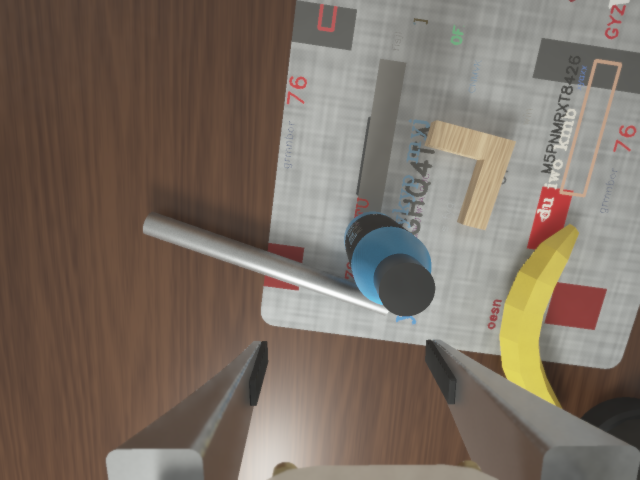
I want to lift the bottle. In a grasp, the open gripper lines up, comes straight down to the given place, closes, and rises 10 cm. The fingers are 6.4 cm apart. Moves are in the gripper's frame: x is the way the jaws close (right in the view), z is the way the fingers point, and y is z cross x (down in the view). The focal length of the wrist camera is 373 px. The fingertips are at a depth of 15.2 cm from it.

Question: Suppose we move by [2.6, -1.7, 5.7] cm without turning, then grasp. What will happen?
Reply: It's held firmly, and lifts cleanly.

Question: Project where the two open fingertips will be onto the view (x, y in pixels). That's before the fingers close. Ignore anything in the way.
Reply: [329, 271] and [446, 270]

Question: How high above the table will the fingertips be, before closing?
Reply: 10.7 cm

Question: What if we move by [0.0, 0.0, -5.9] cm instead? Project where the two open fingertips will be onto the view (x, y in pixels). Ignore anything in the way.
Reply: [235, 466] and [490, 464]

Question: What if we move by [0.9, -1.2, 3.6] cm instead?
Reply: [294, 293] and [423, 292]

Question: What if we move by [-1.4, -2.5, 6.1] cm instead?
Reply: [256, 256] and [372, 255]
